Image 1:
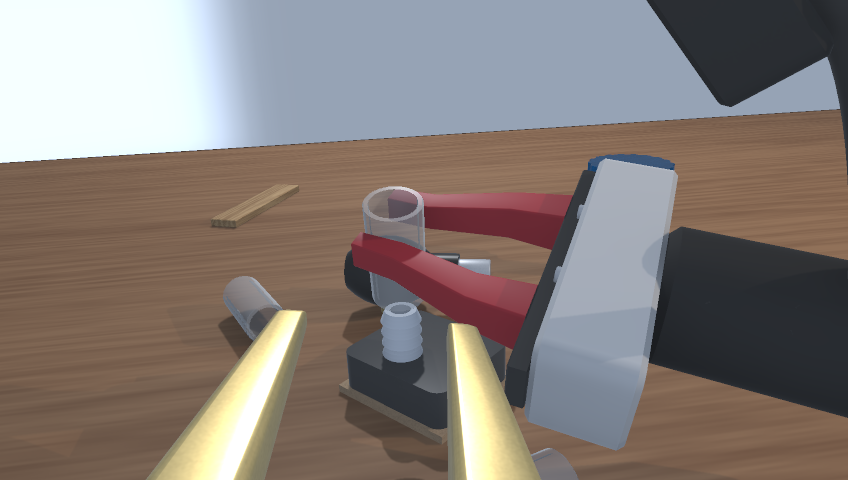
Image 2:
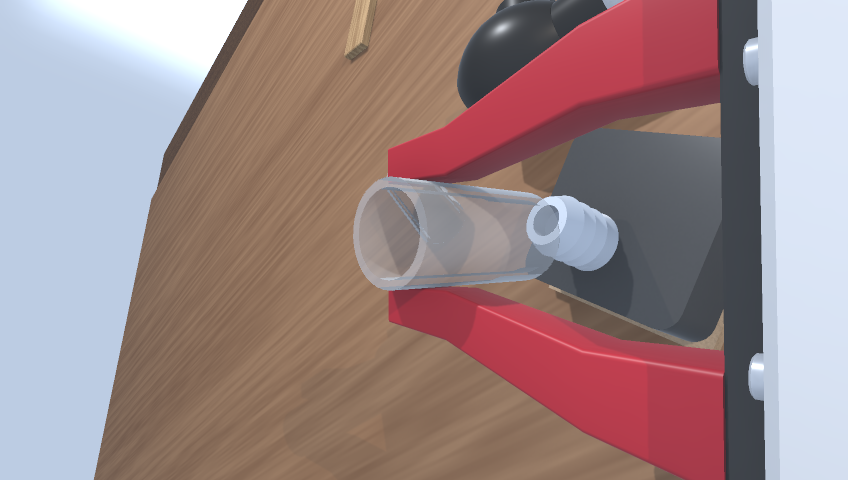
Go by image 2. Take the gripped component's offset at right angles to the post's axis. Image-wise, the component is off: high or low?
Low
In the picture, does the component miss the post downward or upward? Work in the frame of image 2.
It misses downward in the picture.
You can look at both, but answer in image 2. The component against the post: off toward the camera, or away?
toward the camera
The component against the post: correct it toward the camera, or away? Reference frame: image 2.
away
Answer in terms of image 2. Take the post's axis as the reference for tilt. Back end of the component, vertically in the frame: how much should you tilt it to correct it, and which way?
12°, up
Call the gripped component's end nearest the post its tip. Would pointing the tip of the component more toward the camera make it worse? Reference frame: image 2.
No
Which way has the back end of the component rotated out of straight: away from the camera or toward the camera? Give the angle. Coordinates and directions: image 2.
Toward the camera, 13°
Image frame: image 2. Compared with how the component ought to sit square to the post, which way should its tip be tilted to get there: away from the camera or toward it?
Toward it
